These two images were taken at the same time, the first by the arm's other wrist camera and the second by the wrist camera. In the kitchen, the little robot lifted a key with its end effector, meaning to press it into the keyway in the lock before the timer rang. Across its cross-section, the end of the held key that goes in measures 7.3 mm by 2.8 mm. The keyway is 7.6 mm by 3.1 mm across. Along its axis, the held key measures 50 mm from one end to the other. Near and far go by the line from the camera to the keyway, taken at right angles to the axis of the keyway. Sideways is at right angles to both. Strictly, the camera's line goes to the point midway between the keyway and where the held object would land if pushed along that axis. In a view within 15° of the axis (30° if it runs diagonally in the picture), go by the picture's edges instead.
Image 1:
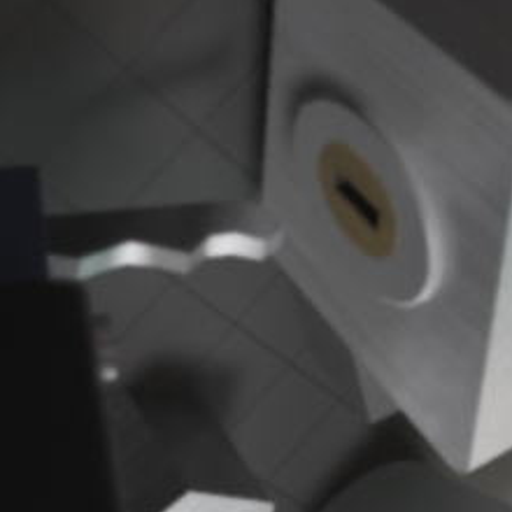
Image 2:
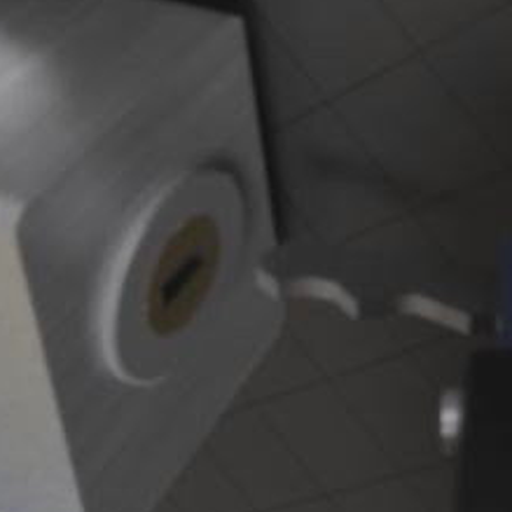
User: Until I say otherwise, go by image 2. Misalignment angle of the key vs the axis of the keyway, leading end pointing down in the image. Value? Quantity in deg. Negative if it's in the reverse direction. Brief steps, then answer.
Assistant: Leading end at [260, 268]
20 mm back along its center line: [431, 296]
If it were straight, that would be at [415, 318]
The difference has a component of 27.2 px up in the image
At about 10.18 px/mm, that's 27.2 / 10.18 = 2.7 mm
Its tail end leans asin(2.7 / 20) = 8° that way, so its leading end points down in the image
Answer: 8
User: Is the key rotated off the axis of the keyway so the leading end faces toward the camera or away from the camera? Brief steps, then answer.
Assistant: If it were straight, the key would be seen about 61° from end-on
It's seen about 75° from end-on
Its tail end leans 75 - 61 = 14° away from the camera, so its leading end points toward the camera
Answer: toward
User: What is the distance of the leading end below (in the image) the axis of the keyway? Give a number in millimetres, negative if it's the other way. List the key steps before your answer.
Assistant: Leading end at [260, 268], keyway at [184, 273]
Gap along the axis ≈ 9.5 mm
Pushed straight in, it lands at [192, 246]
Its miss has a component of 29.0 px up in the image
Scale that way ≈ 9.71 px/mm
Offset = 29.0 / 9.71 = 3.0 mm
Answer: -3.0
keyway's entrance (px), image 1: [356, 199]
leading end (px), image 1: [278, 229]
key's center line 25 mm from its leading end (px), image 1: [70, 248]
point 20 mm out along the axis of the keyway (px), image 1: [214, 260]
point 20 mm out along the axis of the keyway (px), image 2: [332, 323]
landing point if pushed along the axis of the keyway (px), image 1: [343, 201]
